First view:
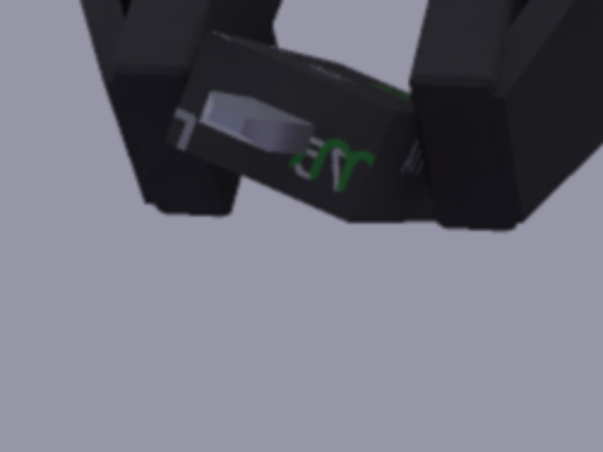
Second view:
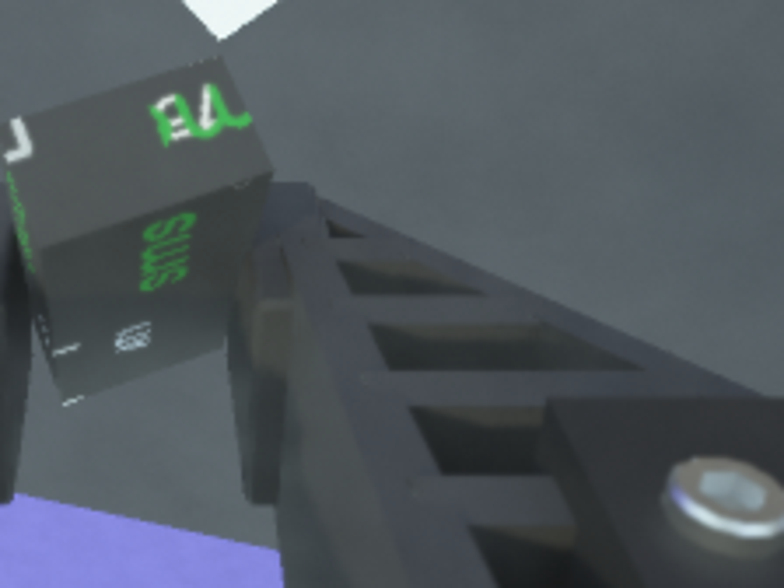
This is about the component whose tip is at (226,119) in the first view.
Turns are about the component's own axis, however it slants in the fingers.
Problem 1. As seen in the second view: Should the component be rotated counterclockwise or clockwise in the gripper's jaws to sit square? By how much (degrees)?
clockwise, 20°
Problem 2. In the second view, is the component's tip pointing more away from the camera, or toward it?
away
